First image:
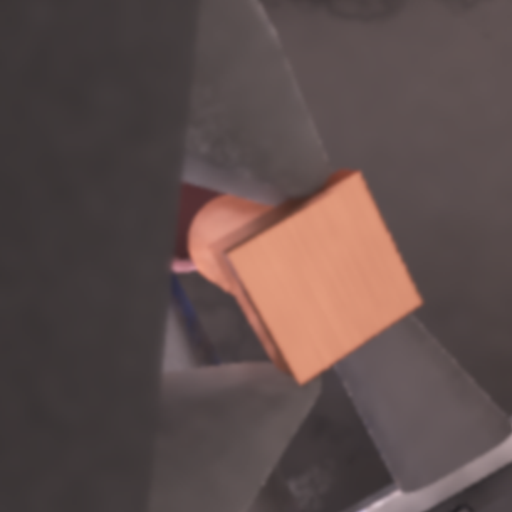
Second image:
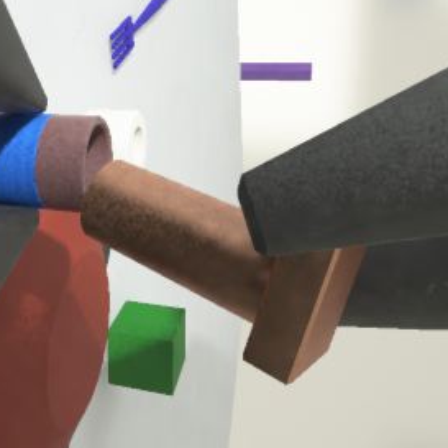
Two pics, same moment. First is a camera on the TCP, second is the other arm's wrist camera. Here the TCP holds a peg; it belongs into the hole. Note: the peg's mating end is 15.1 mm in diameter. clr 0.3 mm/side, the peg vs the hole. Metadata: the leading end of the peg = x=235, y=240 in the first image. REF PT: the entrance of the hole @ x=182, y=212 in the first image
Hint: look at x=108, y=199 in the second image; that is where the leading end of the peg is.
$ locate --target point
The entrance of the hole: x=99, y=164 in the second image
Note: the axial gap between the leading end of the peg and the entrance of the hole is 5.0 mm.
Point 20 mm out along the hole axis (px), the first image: x=156, y=205
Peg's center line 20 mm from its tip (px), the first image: x=275, y=256
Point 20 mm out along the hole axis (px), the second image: x=200, y=171
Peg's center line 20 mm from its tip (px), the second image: x=204, y=244
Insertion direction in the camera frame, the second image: [-0.96, -0.05, 0.29]
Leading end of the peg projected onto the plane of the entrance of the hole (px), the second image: x=82, y=197
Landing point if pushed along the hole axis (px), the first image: x=239, y=240
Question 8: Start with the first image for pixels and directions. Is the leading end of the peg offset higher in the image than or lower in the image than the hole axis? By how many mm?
5 mm lower
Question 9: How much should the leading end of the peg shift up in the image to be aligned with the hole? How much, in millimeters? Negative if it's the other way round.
5
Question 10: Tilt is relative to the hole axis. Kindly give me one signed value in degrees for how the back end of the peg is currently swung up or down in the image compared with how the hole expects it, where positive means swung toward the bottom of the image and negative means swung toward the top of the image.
+8°
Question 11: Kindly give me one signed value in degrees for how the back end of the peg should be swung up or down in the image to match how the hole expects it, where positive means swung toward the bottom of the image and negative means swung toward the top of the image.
-8°
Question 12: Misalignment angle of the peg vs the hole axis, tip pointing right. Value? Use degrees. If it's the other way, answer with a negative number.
-23
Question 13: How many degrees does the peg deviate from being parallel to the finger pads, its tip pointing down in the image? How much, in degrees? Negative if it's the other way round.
-8
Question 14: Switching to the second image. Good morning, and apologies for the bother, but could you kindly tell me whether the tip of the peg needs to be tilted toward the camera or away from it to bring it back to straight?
Toward
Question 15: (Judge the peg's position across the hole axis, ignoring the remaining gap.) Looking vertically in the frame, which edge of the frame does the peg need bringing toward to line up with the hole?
The top edge
